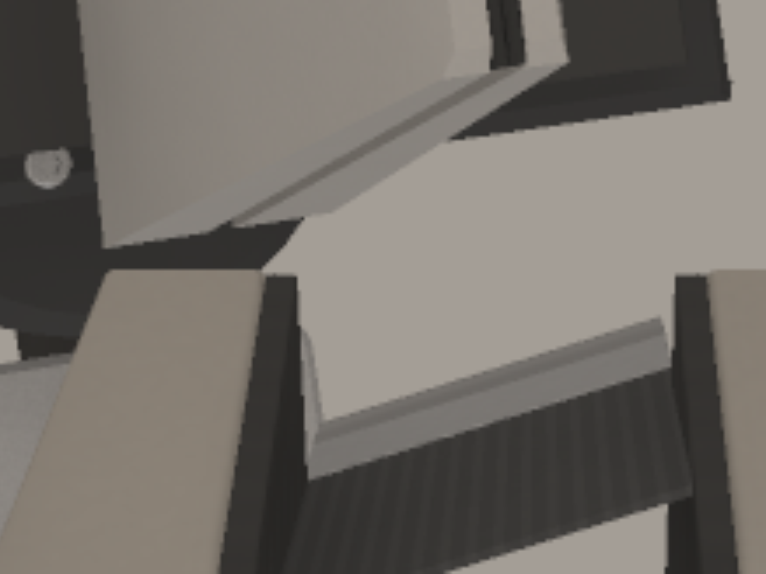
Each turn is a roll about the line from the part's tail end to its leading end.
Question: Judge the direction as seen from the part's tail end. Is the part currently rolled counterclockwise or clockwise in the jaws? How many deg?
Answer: Counterclockwise, 18°
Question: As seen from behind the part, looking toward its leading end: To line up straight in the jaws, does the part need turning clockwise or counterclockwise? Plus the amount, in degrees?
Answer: Clockwise, 18°
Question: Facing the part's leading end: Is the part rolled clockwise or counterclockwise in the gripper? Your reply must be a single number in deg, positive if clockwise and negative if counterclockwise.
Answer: +18
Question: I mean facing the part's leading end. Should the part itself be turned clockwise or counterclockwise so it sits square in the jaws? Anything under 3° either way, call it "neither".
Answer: Counterclockwise
